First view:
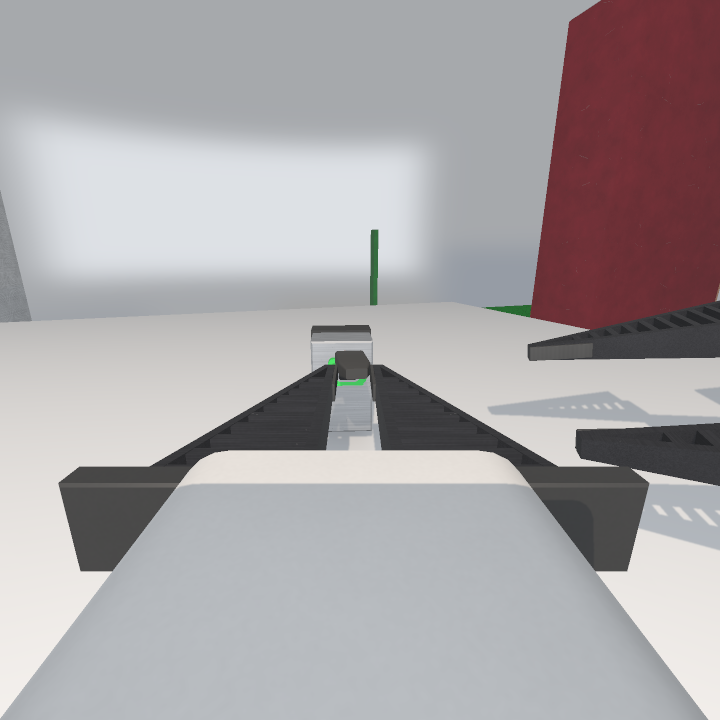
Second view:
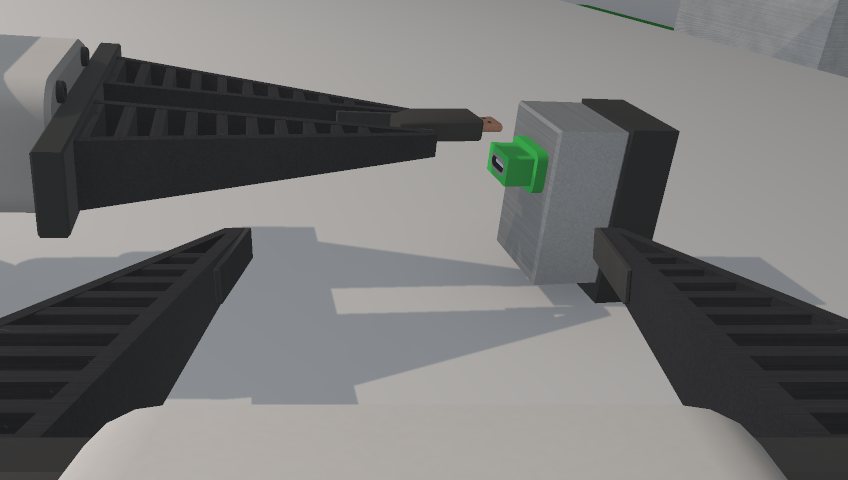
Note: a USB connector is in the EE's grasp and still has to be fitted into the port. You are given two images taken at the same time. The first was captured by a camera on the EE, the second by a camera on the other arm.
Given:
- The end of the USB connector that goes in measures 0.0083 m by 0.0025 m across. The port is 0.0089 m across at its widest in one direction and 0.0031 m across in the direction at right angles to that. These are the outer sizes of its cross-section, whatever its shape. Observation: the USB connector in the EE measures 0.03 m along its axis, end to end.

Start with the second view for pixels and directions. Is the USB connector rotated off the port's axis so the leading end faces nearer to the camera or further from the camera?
further

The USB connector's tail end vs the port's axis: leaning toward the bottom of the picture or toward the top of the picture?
down

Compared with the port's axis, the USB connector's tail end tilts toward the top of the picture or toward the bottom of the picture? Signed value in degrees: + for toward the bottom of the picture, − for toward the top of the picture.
+2

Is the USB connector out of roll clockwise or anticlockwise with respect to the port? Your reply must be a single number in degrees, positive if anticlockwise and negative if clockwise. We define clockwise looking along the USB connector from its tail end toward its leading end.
0

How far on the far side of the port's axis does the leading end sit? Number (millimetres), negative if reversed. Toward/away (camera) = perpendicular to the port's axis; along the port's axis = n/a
-3.6

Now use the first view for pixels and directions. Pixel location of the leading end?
(347, 353)

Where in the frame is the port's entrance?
(347, 376)

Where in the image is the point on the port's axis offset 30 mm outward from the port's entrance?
(350, 401)

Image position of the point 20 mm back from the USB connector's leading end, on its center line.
(353, 365)

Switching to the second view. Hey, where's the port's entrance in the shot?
(497, 163)

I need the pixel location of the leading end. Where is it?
(496, 124)

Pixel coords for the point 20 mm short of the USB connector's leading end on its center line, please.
(431, 124)

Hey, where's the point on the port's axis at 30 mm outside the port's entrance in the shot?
(397, 163)

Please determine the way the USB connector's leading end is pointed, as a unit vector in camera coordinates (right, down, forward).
[0.93, -0.06, 0.36]

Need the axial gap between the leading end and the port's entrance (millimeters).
2.1

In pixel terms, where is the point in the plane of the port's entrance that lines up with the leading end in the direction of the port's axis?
(503, 124)

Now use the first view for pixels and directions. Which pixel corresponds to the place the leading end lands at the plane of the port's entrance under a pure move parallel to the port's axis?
(347, 352)
